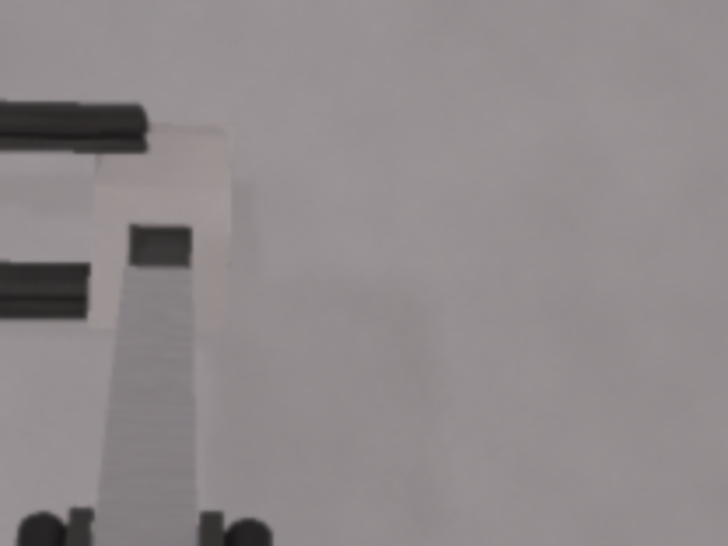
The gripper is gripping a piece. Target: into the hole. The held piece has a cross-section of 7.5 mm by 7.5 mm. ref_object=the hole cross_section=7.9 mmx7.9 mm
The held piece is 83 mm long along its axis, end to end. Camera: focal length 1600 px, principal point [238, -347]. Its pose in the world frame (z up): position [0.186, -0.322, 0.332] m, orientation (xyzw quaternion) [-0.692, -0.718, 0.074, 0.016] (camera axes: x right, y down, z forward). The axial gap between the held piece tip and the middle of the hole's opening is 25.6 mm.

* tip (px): [156, 302]
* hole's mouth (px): [159, 258]
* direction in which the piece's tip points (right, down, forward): [-0.03, 0.06, 1.00]
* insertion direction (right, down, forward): [-0.03, 0.11, 0.99]
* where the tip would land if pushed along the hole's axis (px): [160, 242]

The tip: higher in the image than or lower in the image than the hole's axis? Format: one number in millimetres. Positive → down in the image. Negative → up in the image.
-2

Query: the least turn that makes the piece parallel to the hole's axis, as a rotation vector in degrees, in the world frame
[0, -3, 0]

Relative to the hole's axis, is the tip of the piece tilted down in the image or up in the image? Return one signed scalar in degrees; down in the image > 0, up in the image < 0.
-3

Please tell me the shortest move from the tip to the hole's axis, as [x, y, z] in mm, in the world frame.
[1.9, 0.1, 0.0]

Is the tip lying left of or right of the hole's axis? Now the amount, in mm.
0 mm
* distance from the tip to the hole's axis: 2 mm
